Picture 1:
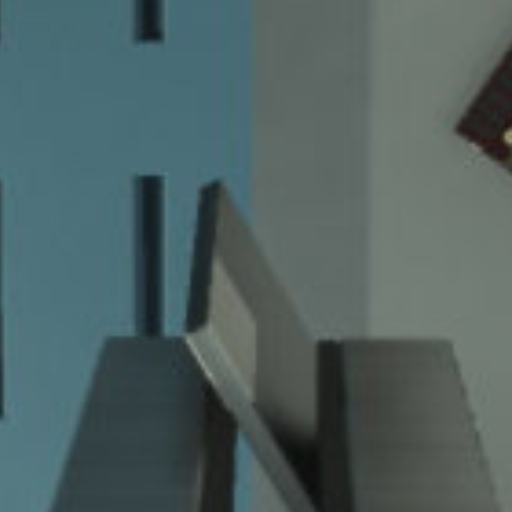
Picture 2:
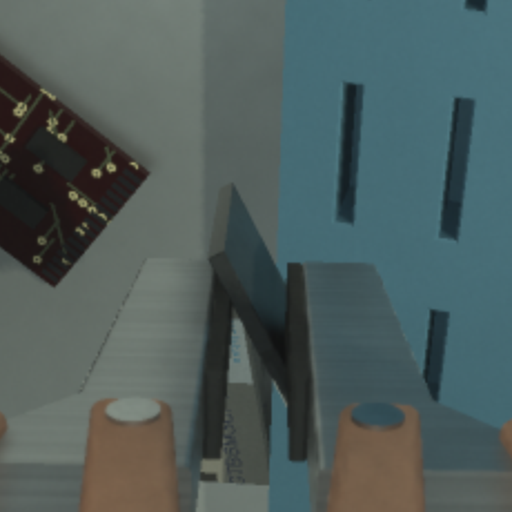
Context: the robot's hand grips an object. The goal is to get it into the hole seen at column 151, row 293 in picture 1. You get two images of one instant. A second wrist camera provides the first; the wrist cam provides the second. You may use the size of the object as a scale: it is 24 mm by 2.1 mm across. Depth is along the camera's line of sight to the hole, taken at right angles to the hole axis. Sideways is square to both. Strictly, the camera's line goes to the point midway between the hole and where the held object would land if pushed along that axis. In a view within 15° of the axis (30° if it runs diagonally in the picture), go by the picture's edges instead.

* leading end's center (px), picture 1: [271, 289]
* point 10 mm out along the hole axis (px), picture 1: [169, 308]
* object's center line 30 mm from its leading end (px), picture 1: [269, 441]
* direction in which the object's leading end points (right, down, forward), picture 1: [0.01, -0.35, 0.94]
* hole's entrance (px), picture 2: [347, 156]
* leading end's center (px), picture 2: [264, 258]
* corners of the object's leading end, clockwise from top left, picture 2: [219, 188], [232, 181], [307, 326], [294, 332]
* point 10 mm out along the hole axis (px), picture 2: [334, 186]
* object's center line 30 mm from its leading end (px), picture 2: [262, 337]
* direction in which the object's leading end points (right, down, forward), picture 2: [-0.04, -0.25, 0.97]
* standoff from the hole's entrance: 26.2 mm
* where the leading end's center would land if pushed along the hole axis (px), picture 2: [306, 173]
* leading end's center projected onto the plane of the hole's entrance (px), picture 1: [211, 253]
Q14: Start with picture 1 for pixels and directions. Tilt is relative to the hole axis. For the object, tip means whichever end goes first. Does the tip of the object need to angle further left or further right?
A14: Further left
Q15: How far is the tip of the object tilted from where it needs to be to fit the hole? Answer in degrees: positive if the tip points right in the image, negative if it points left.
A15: +14°
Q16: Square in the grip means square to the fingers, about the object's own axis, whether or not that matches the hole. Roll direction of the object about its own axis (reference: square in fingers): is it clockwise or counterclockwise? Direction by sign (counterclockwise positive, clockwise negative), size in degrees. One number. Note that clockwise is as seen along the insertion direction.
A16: +28
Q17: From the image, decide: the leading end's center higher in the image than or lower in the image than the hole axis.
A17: higher
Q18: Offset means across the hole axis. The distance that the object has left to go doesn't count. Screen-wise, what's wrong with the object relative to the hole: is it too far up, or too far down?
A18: It's too far up on the screen.
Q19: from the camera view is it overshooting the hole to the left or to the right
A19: to the right
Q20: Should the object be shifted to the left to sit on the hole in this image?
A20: Yes
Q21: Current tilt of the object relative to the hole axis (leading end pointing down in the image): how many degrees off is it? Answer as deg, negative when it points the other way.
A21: -15
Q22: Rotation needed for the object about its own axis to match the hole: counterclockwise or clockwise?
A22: clockwise
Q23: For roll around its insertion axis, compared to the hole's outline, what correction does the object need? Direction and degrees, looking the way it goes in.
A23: Clockwise 30°
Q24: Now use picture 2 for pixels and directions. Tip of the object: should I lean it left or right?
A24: Right.
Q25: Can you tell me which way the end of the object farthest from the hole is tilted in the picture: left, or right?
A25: Right
